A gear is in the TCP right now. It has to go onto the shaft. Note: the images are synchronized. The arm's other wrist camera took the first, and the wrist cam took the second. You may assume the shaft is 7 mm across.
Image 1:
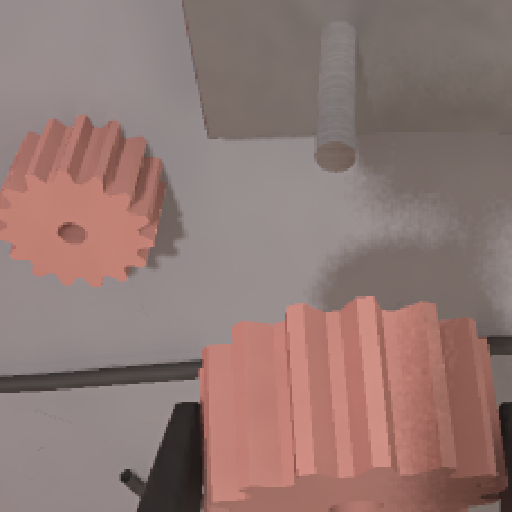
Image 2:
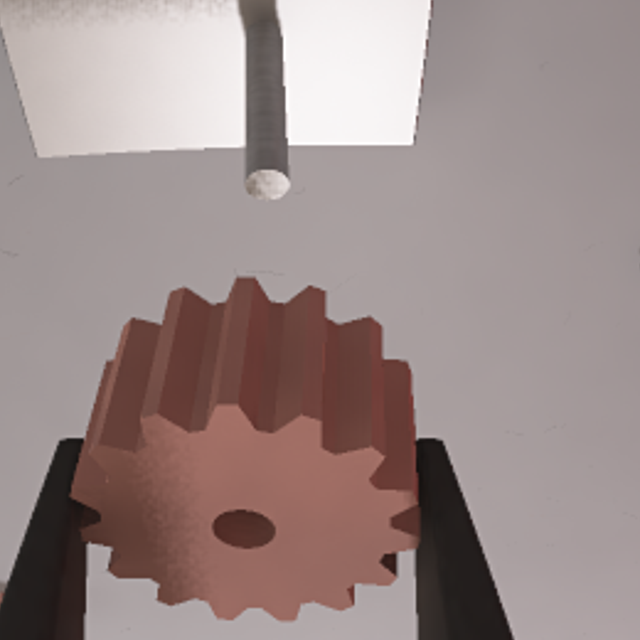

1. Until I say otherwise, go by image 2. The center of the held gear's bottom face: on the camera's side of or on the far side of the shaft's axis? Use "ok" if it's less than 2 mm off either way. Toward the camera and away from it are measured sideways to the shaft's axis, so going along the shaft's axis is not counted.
Camera's side

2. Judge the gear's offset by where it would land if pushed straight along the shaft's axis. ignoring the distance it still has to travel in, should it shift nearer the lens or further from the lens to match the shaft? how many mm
further from the lens, 2.6 mm

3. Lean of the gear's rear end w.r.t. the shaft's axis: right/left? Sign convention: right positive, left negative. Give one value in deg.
-5

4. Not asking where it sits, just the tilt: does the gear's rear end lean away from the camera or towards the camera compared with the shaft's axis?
Towards

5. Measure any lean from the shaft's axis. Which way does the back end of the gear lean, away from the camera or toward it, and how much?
Toward the camera, 14 degrees.
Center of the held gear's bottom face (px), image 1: (343, 361)
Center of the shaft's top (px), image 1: (335, 157)
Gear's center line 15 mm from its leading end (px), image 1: (352, 464)
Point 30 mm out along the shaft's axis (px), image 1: (331, 289)
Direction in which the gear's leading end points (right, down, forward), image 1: [-0.08, -0.95, 0.31]
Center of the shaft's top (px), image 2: (267, 185)
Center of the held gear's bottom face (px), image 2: (258, 401)
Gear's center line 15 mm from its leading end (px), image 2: (248, 490)
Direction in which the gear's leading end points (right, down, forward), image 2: [0.08, -0.74, 0.66]
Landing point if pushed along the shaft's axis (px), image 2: (255, 173)
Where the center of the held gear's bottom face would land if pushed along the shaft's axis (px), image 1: (346, 168)
